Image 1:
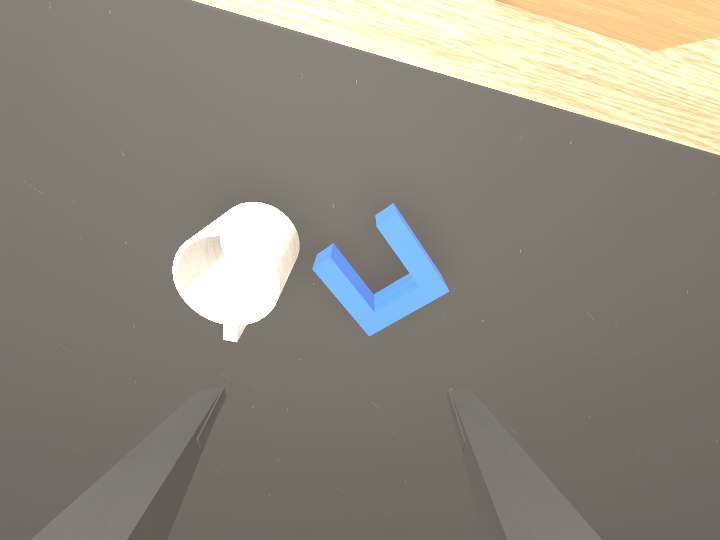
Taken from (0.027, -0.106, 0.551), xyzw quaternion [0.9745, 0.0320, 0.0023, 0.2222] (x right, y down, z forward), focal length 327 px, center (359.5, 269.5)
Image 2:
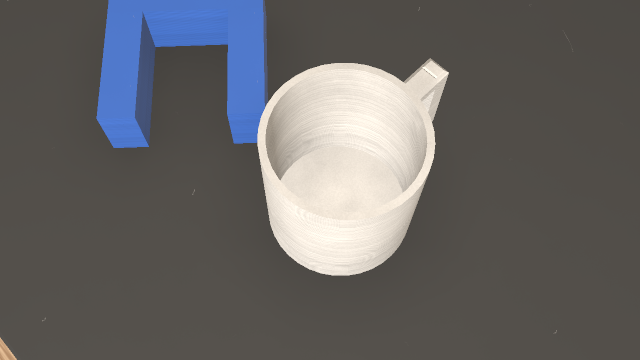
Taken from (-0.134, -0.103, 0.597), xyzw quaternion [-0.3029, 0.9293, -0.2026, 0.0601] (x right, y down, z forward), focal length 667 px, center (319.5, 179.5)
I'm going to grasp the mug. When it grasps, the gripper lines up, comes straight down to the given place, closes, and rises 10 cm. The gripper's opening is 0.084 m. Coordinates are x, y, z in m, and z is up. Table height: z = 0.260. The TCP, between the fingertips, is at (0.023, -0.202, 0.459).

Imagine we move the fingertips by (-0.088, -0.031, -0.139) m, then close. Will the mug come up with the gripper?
Yes.

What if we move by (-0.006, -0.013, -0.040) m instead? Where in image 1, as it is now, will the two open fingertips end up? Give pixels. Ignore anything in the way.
(247, 350) and (412, 351)

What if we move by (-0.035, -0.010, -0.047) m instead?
(195, 332) and (356, 333)

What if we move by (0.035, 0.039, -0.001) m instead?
(318, 308) and (571, 310)

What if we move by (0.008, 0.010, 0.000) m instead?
(244, 374) and (473, 375)

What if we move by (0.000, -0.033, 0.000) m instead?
(234, 448) and (433, 450)

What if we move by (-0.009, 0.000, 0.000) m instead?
(202, 390) and (424, 392)

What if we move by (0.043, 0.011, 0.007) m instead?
(338, 391) and (579, 392)

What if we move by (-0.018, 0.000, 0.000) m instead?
(176, 389) and (398, 391)
